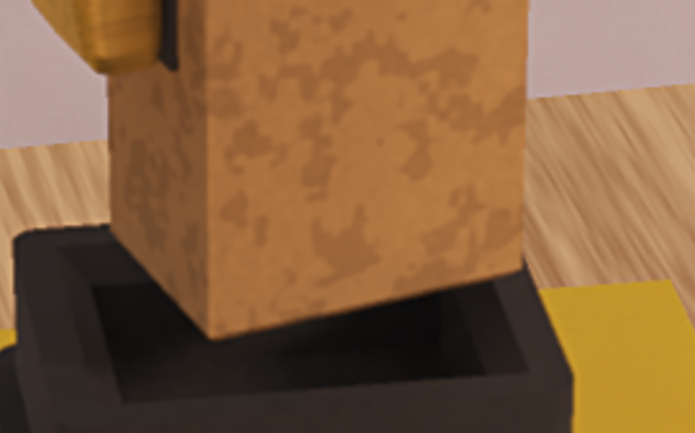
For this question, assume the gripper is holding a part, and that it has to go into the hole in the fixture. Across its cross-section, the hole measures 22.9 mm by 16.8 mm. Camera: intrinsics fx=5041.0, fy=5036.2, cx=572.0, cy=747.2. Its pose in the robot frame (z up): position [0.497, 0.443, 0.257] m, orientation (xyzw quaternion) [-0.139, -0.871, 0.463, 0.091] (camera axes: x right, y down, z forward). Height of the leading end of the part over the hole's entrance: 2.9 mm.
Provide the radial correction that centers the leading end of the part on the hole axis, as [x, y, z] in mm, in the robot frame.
[1.9, 0.5, 0.0]

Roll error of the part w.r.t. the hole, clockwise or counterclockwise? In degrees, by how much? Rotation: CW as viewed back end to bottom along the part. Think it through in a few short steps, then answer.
Across its bottom, its midline runs from (170, 290) to (456, 228)
Matched to the hole, that would run from (158, 270) to (470, 248)
So it's rolled about 16° counterclockwise
=> 16 degrees counterclockwise

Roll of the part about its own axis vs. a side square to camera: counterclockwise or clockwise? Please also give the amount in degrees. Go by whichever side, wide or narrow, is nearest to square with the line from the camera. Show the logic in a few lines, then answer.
Across its bottom, its midline runs from (170, 290) to (456, 228)
Square to the camera, that would run from (156, 258) to (472, 260)
So it's rolled about 25° counterclockwise
=> 25 degrees counterclockwise

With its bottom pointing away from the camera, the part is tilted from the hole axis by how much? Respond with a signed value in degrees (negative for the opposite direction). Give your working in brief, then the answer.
If it were straight, the part would be seen about 62° from end-on
It's seen about 62° from end-on
Its back end leans 62 - 62 = 0°
=> 0

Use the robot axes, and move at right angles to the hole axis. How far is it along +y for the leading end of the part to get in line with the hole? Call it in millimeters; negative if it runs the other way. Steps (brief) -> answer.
Move right ≈ -1.7 mm, along [-0.96, 0.29, 0.00]
Move farther from the camera ≈ -1.1 mm, along [-0.29, -0.96, 0.00]
y: -1.7 × 0.29 + -1.1 × -0.96 = 0.6 mm
=> 0.6

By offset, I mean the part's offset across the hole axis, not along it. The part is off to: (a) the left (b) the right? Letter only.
b

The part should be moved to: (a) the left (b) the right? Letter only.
a

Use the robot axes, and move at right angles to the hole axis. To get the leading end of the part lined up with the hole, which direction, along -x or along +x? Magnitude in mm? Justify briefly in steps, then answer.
Move right ≈ -1.7 mm, along [-0.96, 0.29, 0.00]
Move farther from the camera ≈ -1.1 mm, along [-0.29, -0.96, 0.00]
x: -1.7 × -0.96 + -1.1 × -0.29 = 2.0 mm
=> 2.0 mm +x

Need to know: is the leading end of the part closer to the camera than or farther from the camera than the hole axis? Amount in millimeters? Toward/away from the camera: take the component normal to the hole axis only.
1.1 mm farther

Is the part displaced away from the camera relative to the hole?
Yes
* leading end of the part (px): (315, 259)
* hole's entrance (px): (287, 308)
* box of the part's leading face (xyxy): [126, 183, 505, 340]
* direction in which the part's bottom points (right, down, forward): [-0.03, 0.83, 0.56]
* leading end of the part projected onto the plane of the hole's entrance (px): (314, 300)
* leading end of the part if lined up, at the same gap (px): (287, 267)
